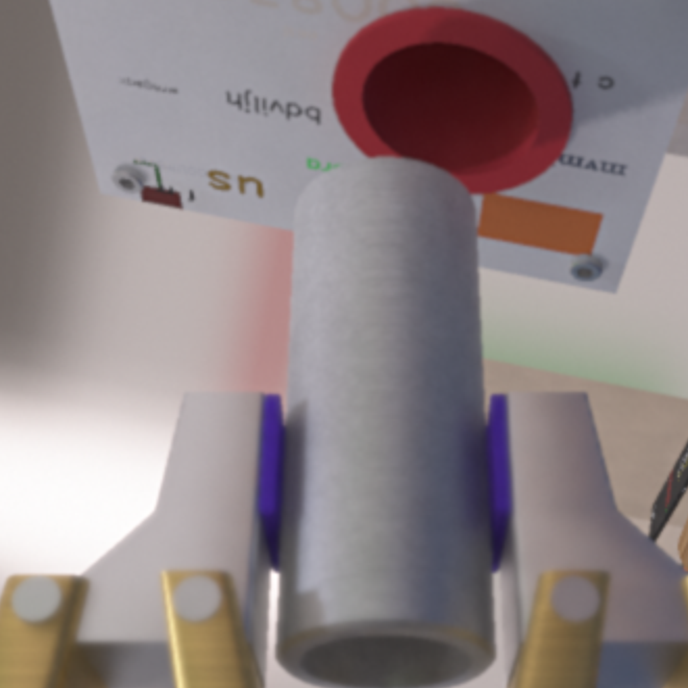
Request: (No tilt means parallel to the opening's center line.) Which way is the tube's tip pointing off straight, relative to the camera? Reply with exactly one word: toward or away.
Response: away

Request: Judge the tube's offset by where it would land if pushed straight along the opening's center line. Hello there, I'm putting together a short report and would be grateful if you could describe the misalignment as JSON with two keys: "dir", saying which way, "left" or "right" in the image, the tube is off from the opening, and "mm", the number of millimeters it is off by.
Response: {"dir": "left", "mm": 4.4}

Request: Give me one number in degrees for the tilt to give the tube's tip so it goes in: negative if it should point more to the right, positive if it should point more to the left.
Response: -11.9°

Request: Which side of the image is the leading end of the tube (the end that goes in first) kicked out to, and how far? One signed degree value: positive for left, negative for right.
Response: 11.9°

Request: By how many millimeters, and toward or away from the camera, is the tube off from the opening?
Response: 4.0 mm away from the camera.

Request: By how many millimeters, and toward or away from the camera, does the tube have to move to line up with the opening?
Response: 4.0 mm toward the camera.

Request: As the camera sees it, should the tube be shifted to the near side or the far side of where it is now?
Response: the near side
